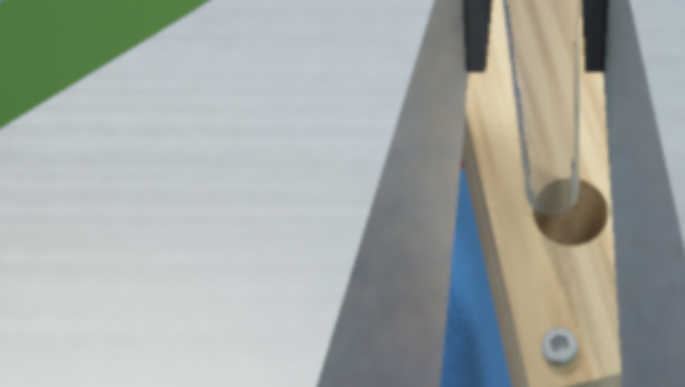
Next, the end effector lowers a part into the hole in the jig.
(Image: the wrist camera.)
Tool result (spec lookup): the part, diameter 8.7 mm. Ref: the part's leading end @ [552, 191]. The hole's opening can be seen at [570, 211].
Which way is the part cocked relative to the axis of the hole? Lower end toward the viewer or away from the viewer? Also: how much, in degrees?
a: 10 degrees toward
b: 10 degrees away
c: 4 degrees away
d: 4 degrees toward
b
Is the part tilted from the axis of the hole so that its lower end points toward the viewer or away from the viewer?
Away
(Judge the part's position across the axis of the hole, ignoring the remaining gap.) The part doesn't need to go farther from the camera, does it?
No, it doesn't.
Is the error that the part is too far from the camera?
Yes
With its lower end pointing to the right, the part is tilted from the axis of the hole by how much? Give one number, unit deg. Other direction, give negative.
1
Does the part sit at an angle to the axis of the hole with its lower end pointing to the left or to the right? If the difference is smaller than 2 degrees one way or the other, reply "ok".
ok
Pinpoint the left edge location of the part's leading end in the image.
[528, 191]
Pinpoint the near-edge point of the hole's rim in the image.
[569, 246]
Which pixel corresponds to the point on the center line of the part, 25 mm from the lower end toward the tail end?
[548, 124]
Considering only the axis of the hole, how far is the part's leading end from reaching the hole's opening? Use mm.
4.5 mm
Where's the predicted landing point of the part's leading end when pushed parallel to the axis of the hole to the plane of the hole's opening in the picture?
[552, 206]
